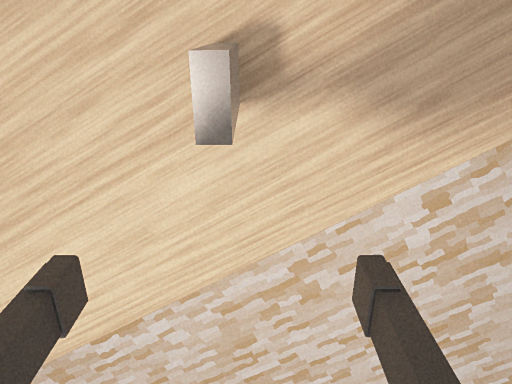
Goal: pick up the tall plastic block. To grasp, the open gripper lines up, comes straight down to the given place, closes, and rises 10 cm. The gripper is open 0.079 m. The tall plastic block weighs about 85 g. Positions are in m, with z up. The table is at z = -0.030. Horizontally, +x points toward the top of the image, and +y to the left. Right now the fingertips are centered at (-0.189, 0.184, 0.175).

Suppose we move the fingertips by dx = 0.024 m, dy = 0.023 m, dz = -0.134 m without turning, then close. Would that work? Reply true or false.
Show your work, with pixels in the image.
Open fingertips: (132, 107) and (264, 108)
Their height above the table: 0.071 m
Way in: clear.
The fingers overlap it by 0.041 m from their tips.
Width at the pads: 0.022 m
Once gripped, the pads press on it head-on.
Weight: about 85 g
Center of mass: (220, 84), 0.012 m horizontally from the middle of where it's gripped
The pads can hold that.
Answer: true
